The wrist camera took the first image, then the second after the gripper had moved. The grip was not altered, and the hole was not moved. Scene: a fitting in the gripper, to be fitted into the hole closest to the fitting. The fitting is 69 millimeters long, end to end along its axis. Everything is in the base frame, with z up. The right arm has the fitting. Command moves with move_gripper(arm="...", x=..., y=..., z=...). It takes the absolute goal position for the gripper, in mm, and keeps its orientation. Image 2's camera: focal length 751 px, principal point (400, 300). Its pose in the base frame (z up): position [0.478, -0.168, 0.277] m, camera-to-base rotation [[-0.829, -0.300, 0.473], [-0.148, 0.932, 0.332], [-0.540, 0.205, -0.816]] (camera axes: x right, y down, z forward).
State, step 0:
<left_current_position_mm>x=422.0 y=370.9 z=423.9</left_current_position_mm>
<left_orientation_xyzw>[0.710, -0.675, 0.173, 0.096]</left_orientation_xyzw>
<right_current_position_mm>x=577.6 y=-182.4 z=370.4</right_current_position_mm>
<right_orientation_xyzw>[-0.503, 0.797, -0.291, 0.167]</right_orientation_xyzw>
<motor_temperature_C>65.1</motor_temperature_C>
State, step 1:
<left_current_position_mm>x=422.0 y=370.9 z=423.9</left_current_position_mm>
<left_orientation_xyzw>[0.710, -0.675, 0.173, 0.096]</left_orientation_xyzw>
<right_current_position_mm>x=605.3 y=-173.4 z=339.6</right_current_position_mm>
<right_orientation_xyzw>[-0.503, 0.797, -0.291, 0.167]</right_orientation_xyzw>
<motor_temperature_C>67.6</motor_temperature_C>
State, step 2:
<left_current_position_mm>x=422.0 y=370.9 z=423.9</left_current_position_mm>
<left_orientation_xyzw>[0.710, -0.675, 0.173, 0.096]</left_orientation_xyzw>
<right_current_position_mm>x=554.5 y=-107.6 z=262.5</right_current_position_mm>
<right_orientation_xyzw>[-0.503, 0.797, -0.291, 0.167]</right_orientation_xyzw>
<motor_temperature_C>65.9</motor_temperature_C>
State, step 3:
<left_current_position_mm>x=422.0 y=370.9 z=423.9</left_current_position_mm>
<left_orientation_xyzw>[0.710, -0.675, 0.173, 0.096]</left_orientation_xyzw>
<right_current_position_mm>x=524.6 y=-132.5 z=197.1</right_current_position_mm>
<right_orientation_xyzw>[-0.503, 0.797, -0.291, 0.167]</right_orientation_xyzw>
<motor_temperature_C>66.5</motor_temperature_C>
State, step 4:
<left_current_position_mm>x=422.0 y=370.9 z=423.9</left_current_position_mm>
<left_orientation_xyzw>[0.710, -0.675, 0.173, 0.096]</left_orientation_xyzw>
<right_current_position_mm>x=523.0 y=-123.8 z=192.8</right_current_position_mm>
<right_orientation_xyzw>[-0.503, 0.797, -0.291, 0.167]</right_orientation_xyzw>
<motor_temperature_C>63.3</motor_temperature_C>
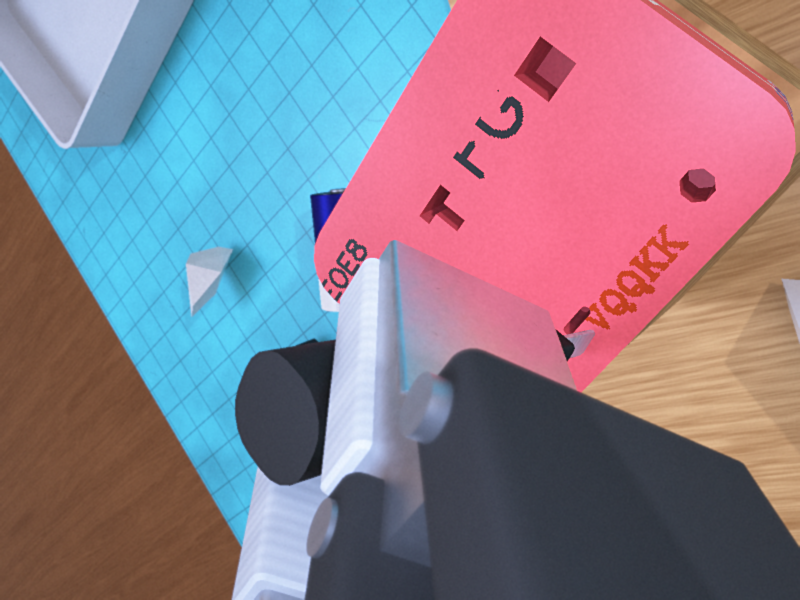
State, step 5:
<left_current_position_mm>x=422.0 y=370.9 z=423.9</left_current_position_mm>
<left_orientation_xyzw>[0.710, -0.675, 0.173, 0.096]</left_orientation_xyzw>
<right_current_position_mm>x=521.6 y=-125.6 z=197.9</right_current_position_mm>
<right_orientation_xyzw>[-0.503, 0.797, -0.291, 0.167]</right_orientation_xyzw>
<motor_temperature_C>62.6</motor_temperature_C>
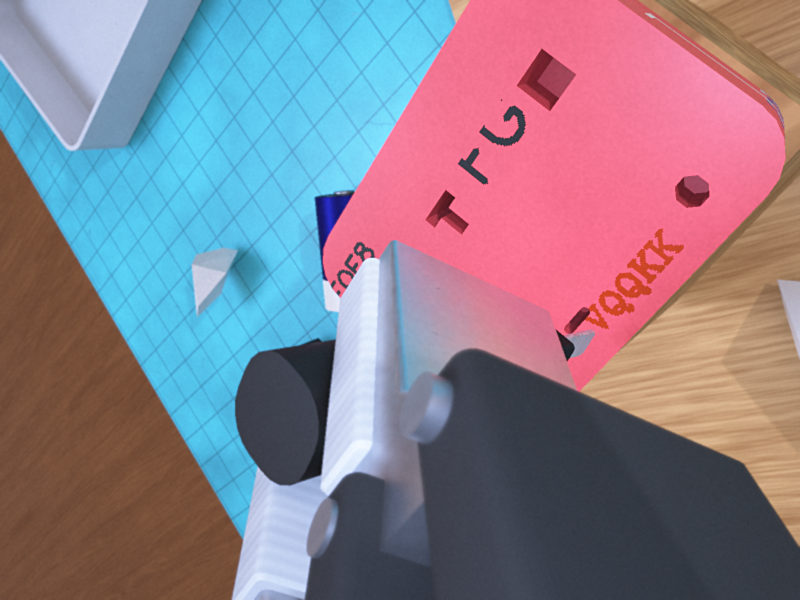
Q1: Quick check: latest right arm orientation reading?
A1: [-0.503, 0.797, -0.291, 0.167]
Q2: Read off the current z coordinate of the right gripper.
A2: 197.9
